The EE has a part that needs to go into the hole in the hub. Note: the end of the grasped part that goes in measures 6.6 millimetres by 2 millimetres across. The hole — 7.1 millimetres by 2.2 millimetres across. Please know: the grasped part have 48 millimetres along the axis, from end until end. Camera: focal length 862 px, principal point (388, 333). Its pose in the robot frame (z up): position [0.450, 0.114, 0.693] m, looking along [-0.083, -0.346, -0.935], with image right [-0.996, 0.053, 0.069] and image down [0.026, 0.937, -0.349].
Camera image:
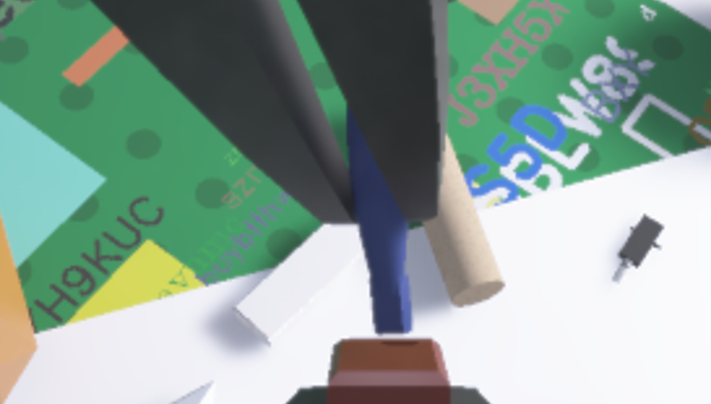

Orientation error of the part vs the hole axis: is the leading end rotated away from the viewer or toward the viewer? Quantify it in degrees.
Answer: toward, 2 degrees
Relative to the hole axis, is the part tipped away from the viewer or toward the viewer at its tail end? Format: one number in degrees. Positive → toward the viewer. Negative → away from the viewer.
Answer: -2
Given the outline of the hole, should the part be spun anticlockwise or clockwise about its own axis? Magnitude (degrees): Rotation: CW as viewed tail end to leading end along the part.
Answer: Unclear from this view: probably between 0 degrees and 30 degrees anticlockwise. I'd look again from closer, or from another side.
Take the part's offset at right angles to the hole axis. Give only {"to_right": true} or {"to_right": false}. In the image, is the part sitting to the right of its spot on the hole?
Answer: {"to_right": false}
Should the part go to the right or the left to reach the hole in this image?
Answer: The right
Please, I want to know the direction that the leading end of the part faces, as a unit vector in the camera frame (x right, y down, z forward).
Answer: [0.09, 0.97, 0.23]
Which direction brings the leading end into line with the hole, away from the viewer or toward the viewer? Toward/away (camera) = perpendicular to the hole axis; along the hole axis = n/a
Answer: away
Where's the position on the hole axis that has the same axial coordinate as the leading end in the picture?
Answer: (400, 324)
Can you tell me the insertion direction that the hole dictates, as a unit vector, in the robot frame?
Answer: [0.00, 0.81, -0.59]
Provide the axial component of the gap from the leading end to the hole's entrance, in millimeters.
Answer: 3.3 mm
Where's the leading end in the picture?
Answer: (392, 333)
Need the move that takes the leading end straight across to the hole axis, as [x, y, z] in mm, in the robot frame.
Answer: [-1.8, -3.2, -4.4]
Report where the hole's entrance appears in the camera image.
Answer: (400, 343)
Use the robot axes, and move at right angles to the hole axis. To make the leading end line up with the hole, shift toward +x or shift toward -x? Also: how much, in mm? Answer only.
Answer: -x, 1.8 mm
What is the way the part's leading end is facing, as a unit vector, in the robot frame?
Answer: [-0.08, 0.83, -0.55]
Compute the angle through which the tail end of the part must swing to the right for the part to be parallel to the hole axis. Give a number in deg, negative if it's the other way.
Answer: 5
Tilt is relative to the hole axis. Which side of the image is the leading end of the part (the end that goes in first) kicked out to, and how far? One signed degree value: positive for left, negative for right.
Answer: -5°
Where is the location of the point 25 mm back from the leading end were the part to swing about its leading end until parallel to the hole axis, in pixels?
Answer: (392, 178)
